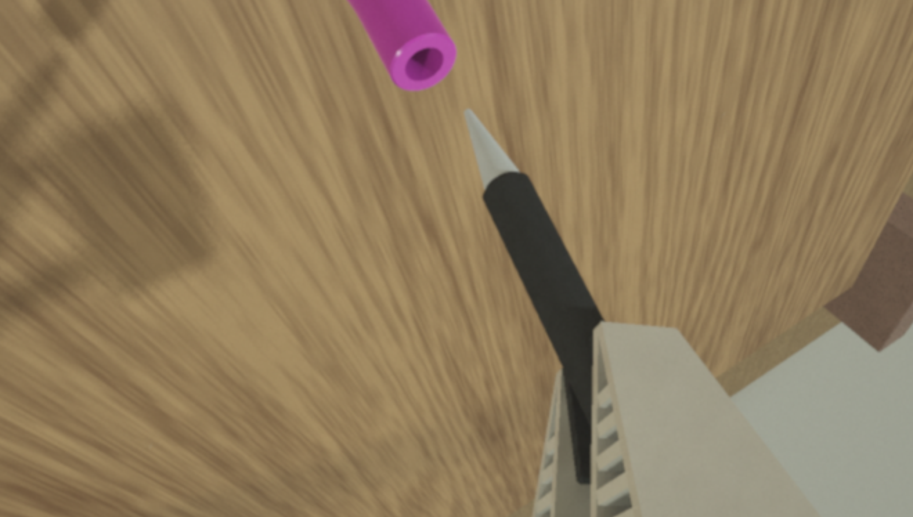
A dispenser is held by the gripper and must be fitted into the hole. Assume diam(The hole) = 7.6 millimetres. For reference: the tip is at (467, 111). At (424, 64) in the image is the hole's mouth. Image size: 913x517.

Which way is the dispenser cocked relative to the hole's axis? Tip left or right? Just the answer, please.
Right

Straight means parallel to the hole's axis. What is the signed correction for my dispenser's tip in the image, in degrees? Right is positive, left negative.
-3.2°

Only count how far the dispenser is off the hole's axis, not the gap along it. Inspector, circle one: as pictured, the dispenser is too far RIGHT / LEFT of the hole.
Right

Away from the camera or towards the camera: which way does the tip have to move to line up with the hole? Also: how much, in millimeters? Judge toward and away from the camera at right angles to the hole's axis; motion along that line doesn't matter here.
3 mm towards
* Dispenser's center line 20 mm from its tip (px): (512, 201)
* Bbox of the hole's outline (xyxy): [404, 47, 443, 80]
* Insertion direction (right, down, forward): [-0.41, -0.80, 0.44]
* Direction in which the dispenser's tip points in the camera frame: [-0.36, -0.83, 0.43]
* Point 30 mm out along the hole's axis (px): (496, 190)
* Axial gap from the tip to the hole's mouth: 12 mm
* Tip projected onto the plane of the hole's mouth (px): (441, 67)
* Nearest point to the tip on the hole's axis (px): (450, 109)
